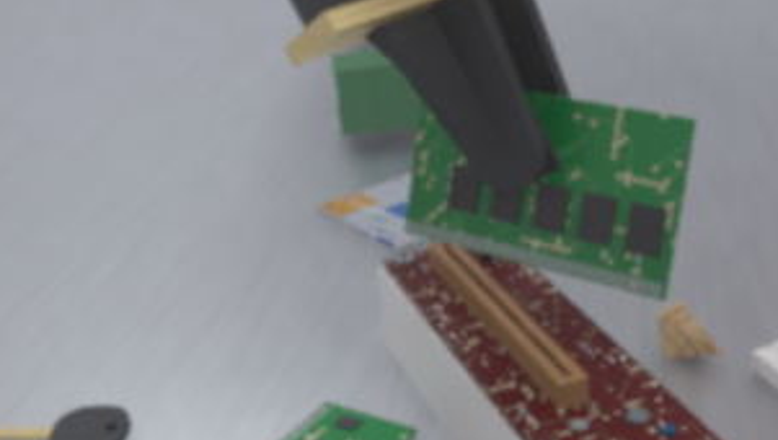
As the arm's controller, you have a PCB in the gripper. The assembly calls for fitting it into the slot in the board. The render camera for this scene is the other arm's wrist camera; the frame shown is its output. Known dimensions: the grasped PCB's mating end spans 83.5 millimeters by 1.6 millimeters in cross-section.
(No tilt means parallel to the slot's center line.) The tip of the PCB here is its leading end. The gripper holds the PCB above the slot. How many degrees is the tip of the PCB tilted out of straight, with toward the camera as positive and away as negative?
+16°
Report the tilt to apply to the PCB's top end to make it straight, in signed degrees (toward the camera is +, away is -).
+16°
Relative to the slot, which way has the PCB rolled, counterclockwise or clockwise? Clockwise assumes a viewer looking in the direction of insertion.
Counterclockwise
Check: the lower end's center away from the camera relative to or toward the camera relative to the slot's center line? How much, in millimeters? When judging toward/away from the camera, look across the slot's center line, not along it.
1.5 mm away
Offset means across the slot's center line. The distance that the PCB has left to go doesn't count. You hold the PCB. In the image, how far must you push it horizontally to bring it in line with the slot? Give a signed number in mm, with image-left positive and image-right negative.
+7.7 mm
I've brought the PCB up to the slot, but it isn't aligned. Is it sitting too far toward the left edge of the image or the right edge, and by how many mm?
The right edge, 7.7 mm
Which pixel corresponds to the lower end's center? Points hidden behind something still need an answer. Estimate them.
(525, 263)
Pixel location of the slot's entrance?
(498, 302)
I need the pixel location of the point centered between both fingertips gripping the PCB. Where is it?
(543, 176)
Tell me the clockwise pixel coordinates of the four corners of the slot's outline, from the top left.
(442, 247), (448, 246), (569, 371), (562, 373)
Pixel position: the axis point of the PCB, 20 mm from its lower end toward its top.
(536, 190)
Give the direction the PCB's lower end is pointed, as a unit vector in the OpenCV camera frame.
[-0.13, 0.97, 0.22]
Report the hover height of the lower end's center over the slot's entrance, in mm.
10.6
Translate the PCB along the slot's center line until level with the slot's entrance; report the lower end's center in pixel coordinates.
(527, 298)
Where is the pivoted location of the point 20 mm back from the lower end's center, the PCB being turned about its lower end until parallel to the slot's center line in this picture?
(523, 195)
